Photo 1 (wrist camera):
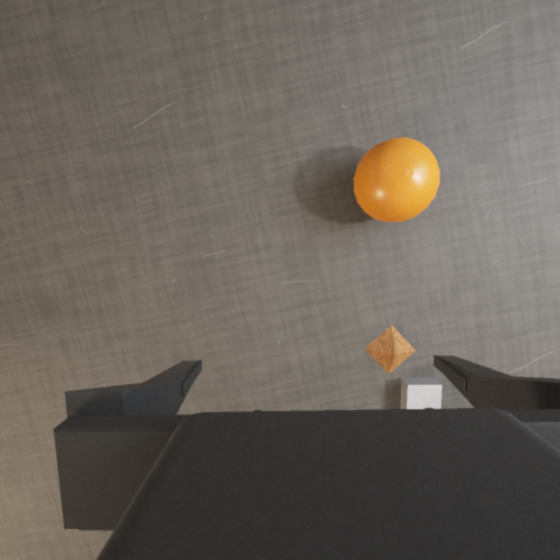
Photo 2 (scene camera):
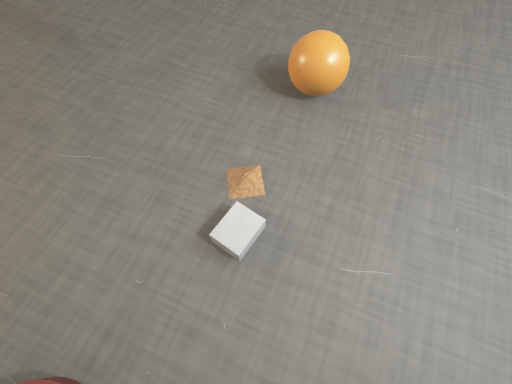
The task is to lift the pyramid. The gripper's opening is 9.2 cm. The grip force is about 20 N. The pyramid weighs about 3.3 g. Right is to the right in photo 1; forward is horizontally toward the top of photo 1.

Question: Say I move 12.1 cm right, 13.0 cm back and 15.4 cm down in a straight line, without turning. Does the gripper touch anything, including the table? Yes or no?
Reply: No
